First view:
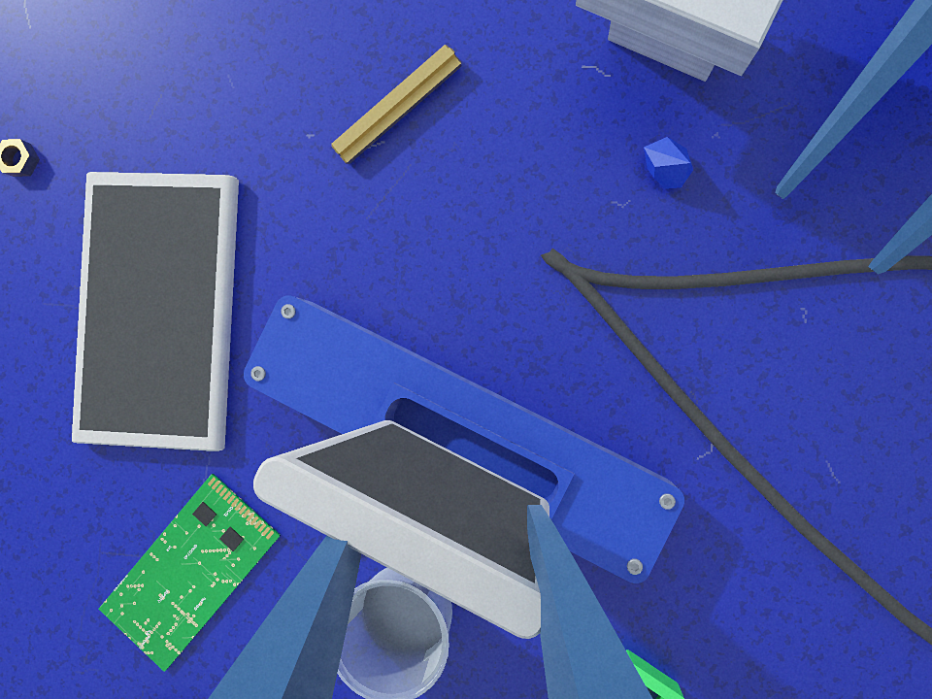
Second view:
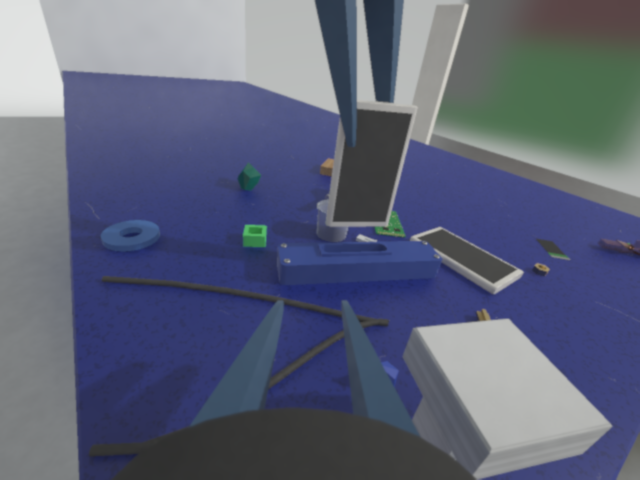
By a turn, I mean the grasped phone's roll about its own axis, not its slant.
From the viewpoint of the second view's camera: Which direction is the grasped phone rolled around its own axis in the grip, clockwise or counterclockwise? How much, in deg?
26° clockwise
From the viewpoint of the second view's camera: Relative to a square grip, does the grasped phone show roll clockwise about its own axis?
yes
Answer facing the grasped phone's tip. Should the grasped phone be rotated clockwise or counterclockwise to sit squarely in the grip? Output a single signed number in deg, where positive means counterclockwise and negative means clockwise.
-26
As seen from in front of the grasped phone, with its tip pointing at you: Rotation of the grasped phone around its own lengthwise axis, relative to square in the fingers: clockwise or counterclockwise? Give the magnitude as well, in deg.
26° counterclockwise
